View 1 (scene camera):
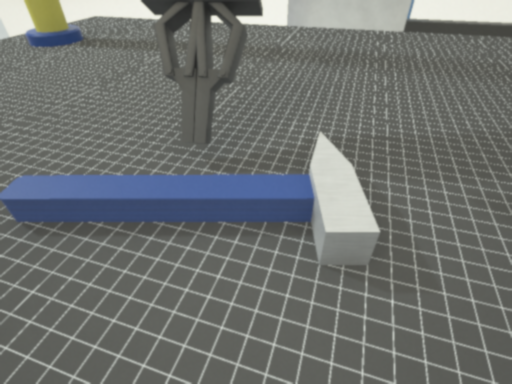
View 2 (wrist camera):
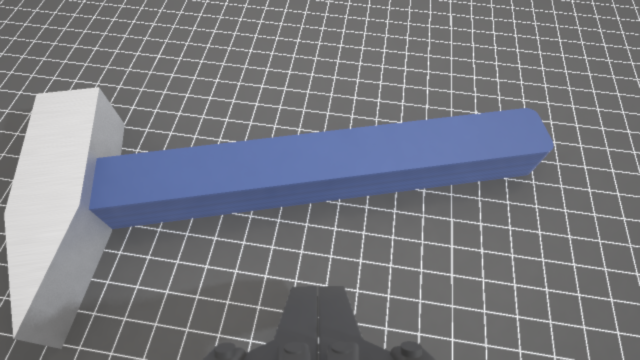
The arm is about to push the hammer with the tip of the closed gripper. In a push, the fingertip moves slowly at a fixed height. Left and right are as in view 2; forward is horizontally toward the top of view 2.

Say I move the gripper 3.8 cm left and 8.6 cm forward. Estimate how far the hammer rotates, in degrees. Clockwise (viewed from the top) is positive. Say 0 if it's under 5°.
-37

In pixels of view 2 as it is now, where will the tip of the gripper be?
(233, 110)
